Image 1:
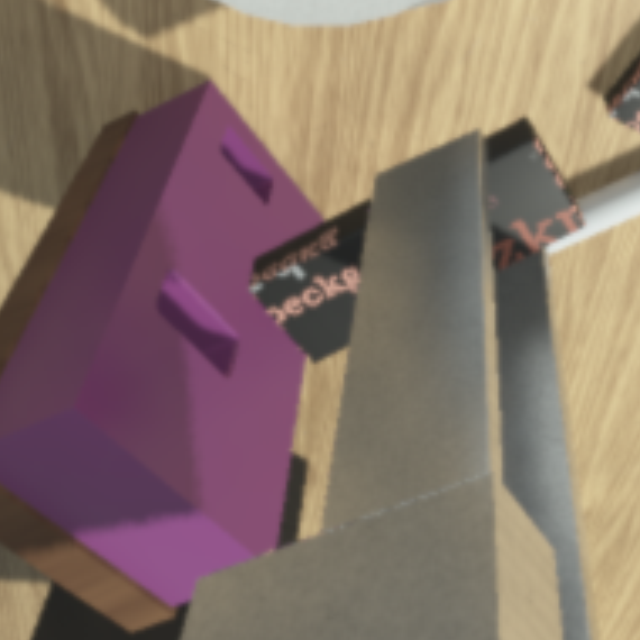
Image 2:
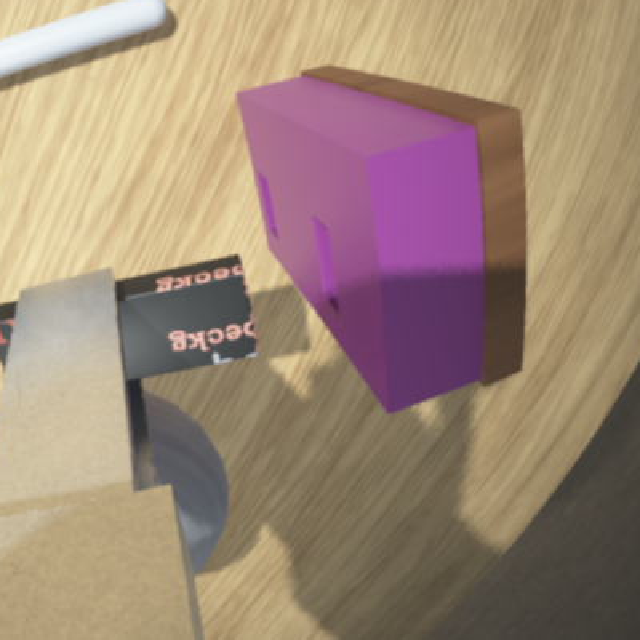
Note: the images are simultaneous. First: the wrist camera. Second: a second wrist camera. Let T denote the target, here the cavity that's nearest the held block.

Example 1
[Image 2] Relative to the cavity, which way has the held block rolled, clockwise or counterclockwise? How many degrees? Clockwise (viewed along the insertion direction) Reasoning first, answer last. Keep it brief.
Across its tip, its midline runs from [242, 263] to [256, 342]
Matched to the cavity, that would run from [241, 262] to [257, 344]
So it's rolled about 3° clockwise
Final answer: clockwise, 3°

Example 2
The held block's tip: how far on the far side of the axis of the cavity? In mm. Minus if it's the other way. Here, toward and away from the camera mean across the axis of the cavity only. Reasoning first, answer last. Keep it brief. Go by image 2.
Image 2: tip at [249, 304], cavity at [326, 268]
Image 1: tip at [283, 312], cavity at [200, 323]
Let g be the gap along the axis, d the offset away from image 2's camera, and s the offset downward in image 2
s ≈ 3.2 mm
In image 2 it looks 18.6 mm out along the axis: 0.97 g + 0.26 d = 18.6
In image 1 it looks 4.2 mm across the axis (down is positive): -0.9 d - 0.43 s = 4.2
Solving: g = 20.8 mm, d = -6.2 mm
Final answer: -6.2

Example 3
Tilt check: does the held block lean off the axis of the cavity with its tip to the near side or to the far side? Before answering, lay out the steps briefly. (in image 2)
If it were straight, the held block would be seen about 82° from end-on
It's seen about 88° from end-on
Its back end leans 88 - 82 = 6° to the far side, so its tip points to the near side
Final answer: near side

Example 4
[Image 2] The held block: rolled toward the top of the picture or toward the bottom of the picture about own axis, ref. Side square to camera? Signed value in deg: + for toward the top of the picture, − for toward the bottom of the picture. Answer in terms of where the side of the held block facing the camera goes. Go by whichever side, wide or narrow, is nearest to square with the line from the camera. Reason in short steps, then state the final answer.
Across its tip, its midline runs from [242, 263] to [256, 342]
Square to the camera, that would run from [240, 258] to [258, 350]
So it's rolled about 31° toward the bottom of the picture
Final answer: -31

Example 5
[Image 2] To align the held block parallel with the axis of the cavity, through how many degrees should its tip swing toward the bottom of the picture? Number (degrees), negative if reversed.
-3

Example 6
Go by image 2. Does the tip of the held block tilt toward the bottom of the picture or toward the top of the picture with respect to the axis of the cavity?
down
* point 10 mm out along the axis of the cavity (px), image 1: [241, 305]
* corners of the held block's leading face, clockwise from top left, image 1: [253, 260], [314, 332], [312, 363], [248, 289]
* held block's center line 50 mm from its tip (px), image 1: [515, 192]
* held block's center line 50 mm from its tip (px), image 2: [37, 346]
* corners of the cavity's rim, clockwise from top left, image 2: [312, 216], [327, 230], [339, 319], [324, 300]
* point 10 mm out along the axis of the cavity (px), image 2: [287, 279]
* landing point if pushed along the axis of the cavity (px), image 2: [336, 279]
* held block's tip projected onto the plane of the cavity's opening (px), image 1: [192, 350]

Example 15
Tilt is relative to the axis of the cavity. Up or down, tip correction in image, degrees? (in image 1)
Up 4°

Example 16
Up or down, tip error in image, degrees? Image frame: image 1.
Down 4°
